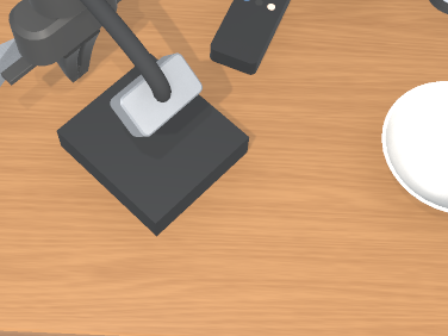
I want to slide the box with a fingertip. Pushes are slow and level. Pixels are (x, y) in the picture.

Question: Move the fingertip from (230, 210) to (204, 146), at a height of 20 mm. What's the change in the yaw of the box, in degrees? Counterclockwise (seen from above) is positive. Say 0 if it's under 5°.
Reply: 12
